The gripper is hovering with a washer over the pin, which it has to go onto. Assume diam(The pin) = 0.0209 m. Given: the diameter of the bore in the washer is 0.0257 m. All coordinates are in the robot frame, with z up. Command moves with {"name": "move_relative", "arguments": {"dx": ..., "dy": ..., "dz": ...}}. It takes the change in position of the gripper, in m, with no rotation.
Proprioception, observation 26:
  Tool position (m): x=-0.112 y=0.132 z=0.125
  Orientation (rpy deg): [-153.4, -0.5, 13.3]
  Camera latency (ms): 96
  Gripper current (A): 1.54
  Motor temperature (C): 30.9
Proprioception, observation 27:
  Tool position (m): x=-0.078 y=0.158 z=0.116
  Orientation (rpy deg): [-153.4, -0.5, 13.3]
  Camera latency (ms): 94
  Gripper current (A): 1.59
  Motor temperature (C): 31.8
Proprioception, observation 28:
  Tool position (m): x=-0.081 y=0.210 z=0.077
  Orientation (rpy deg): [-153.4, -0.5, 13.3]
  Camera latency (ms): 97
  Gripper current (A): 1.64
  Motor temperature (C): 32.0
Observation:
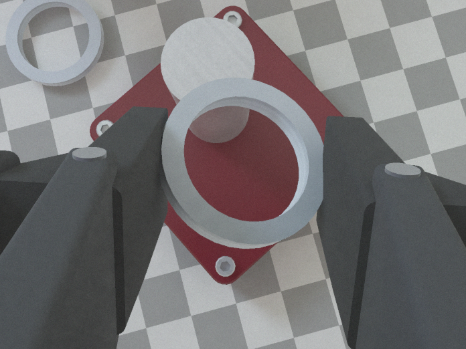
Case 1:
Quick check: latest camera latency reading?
97 ms
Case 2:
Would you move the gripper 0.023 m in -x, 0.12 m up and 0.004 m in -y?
{"name": "move_relative", "arguments": {"dx": -0.023, "dy": -0.004, "dz": 0.120}}
